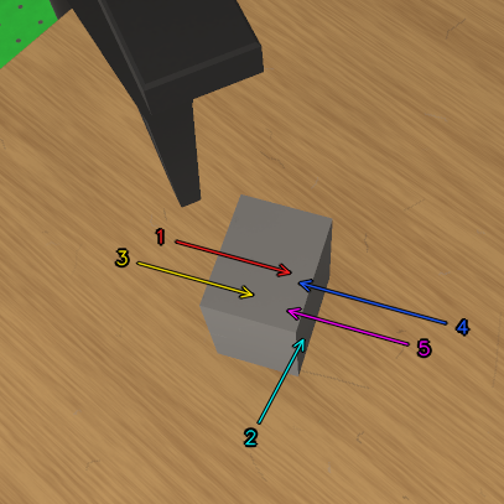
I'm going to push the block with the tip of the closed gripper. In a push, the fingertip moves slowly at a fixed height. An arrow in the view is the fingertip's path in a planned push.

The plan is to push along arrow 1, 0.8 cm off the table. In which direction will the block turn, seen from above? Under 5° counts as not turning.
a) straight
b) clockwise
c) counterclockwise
b
